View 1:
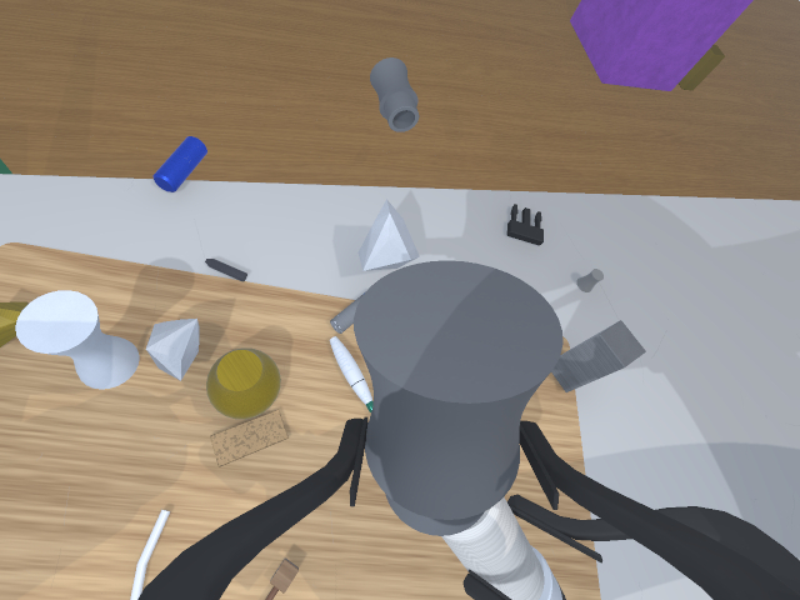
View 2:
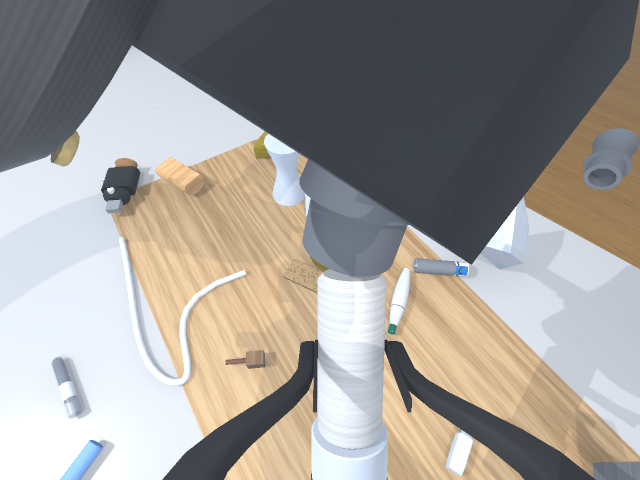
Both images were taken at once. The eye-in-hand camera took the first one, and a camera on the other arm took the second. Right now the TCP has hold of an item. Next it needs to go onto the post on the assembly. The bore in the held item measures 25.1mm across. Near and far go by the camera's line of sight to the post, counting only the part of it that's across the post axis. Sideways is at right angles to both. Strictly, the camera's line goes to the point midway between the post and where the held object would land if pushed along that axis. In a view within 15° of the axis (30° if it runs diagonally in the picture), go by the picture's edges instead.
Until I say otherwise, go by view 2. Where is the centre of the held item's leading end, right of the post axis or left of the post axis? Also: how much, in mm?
1.5 mm left
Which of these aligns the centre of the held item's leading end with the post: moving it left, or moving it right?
right
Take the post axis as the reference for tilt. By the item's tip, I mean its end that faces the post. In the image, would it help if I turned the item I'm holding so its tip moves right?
Yes
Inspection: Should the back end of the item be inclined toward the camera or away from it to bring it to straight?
The back end should be inclined 22° away from the camera.
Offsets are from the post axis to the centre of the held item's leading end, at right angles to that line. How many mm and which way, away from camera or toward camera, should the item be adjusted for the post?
5.7 mm toward the camera.
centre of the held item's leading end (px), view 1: (436, 479)
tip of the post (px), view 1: (461, 498)
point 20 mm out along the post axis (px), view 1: (439, 463)
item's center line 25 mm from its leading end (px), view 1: (442, 435)
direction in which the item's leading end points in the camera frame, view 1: [0.00, 0.77, 0.64]
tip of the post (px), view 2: (351, 273)
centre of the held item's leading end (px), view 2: (348, 247)
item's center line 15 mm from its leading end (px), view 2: (358, 212)
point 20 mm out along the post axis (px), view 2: (352, 217)
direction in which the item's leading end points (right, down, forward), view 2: [-0.19, 0.84, 0.51]
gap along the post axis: 8.4 mm
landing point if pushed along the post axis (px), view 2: (347, 269)
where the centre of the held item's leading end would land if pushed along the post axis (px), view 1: (446, 492)
